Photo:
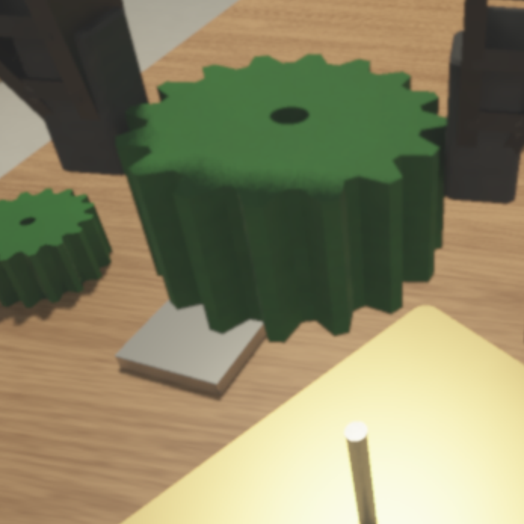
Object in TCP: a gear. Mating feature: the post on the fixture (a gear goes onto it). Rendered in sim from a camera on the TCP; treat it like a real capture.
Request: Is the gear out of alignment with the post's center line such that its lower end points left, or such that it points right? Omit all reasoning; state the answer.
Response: Left
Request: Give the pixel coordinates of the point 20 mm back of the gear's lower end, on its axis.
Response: (291, 133)
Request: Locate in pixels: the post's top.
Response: (355, 430)
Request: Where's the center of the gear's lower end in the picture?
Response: (304, 240)
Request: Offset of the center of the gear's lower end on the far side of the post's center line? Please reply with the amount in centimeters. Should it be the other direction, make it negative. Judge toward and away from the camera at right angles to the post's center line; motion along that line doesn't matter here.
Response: -0.39
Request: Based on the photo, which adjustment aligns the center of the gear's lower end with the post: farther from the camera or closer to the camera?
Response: Farther
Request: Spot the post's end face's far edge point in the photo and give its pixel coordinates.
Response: (354, 421)
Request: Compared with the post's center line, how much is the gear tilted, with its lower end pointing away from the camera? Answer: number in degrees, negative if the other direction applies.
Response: 1
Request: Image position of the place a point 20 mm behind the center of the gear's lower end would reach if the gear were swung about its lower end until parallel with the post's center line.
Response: (287, 132)
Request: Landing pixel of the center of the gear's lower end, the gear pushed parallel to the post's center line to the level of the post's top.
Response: (339, 449)
